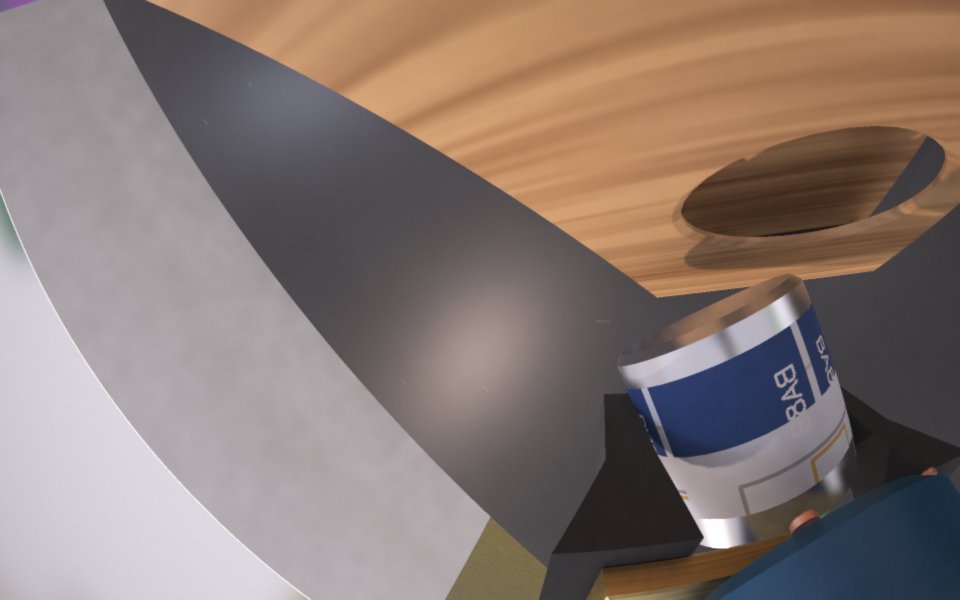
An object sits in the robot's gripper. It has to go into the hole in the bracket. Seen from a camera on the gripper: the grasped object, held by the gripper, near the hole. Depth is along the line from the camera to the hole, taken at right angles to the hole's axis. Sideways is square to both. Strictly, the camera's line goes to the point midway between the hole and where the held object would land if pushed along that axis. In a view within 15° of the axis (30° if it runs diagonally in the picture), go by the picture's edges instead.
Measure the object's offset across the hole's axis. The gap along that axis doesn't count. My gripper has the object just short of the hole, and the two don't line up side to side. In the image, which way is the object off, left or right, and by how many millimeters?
Left, 29.2 mm
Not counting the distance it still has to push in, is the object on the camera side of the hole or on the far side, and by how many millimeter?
On the far side, 20.4 mm.
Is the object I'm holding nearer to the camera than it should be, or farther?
It's farther than it should be.
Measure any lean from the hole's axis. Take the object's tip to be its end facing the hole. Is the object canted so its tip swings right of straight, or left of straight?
Left
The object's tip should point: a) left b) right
b
